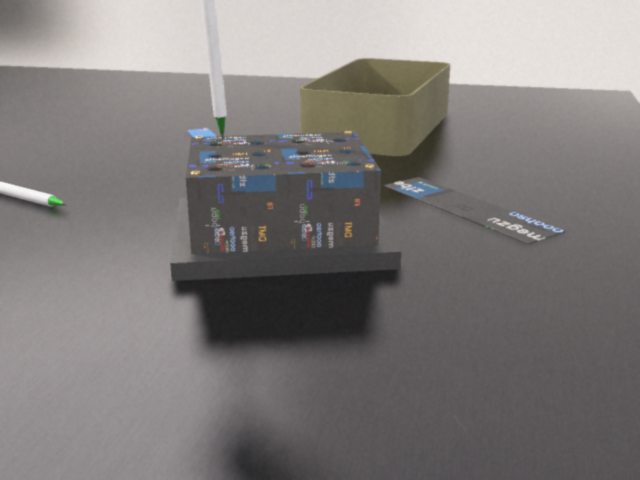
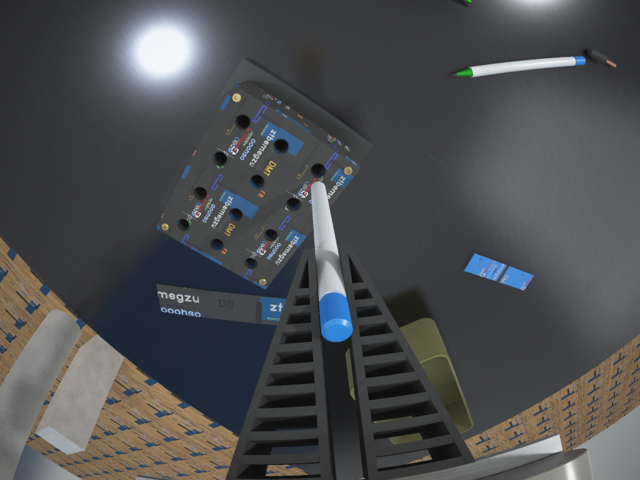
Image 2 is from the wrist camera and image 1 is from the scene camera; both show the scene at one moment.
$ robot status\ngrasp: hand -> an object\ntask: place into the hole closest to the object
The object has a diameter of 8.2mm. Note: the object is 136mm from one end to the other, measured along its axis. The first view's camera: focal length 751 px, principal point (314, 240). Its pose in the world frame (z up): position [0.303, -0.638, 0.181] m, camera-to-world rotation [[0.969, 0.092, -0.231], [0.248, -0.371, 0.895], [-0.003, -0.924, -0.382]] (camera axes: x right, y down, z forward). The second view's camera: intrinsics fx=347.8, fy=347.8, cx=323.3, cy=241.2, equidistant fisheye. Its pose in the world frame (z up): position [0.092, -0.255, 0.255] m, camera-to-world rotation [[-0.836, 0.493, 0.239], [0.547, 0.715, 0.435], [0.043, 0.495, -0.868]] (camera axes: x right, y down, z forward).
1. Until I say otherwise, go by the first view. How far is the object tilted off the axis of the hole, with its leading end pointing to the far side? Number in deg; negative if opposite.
1.2
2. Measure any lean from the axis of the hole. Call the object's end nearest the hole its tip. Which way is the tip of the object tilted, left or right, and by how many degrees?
Right, 3.0 degrees
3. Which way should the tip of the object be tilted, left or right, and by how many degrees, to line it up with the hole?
Left, 3.0 degrees
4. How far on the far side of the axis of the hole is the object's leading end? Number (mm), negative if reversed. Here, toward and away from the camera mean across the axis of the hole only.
2.4
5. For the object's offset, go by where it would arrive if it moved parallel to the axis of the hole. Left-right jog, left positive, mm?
4.7 mm
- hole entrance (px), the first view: (215, 144)
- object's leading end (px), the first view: (222, 140)
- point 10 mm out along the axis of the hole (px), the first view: (215, 128)
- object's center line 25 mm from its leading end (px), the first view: (218, 101)
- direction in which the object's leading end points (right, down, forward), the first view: [0.05, 0.91, 0.41]
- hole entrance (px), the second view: (318, 171)
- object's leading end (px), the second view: (317, 180)
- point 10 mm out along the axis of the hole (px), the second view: (318, 176)
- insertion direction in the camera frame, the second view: [-0.04, -0.49, 0.87]
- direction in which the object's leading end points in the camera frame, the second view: [-0.06, -0.45, 0.89]
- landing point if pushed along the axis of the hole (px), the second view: (316, 179)
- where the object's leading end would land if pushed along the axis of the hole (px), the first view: (223, 142)
